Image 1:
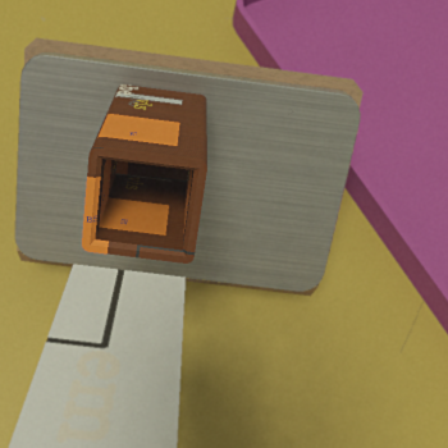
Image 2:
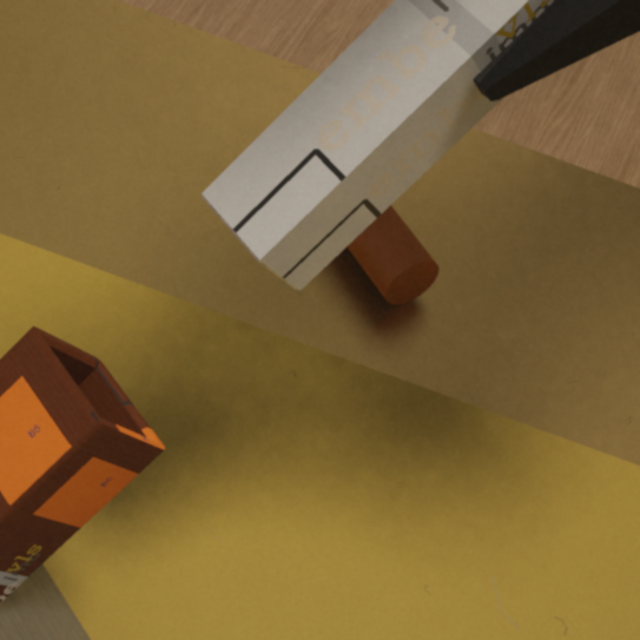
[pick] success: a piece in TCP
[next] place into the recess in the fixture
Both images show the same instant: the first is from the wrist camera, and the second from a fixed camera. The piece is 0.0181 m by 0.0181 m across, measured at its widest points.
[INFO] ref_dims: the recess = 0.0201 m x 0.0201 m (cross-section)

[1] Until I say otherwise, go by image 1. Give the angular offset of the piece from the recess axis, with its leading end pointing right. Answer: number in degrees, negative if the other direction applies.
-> 0
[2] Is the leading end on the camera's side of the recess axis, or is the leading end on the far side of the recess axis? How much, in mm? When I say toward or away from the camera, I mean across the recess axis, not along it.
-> 0.8 mm to the far side
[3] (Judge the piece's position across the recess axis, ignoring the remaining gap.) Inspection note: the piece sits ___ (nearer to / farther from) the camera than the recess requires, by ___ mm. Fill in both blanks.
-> Farther from, 0.8 mm
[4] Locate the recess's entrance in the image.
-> (143, 207)
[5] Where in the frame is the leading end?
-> (124, 316)
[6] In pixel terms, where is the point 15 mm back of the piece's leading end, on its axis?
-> (113, 377)
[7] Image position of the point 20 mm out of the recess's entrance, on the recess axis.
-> (133, 254)
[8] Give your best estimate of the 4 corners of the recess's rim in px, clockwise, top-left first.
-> (101, 160), (193, 172), (182, 252), (94, 241)
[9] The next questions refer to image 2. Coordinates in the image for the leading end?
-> (249, 244)
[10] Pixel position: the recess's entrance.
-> (100, 388)
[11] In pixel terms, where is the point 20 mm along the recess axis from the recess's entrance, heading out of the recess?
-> (176, 314)
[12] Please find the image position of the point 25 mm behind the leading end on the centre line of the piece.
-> (353, 143)
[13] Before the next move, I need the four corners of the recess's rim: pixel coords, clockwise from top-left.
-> (45, 337), (99, 365), (153, 438), (100, 415)
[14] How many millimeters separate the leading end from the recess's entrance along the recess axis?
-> 38.2 mm
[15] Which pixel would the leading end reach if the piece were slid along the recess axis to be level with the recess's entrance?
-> (101, 388)
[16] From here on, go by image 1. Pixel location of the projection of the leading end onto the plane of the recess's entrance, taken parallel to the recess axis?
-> (144, 211)
